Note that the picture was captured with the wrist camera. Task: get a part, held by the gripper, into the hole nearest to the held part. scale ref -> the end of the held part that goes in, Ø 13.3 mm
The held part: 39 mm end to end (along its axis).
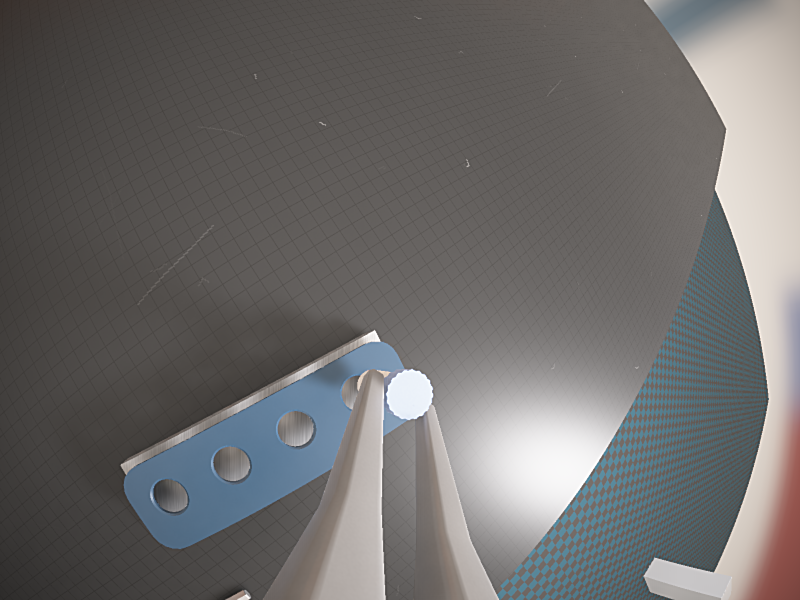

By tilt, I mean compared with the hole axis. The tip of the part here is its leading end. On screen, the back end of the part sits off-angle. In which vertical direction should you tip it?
Up

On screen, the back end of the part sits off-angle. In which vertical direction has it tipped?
Down

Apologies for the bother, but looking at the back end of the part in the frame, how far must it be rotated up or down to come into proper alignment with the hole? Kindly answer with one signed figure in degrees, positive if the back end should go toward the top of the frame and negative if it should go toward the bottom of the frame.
+2°

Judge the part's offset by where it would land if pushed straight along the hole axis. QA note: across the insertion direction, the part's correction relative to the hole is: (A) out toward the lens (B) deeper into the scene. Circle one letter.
A

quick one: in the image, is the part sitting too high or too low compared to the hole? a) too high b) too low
a

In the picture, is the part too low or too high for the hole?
It's too high in the picture.
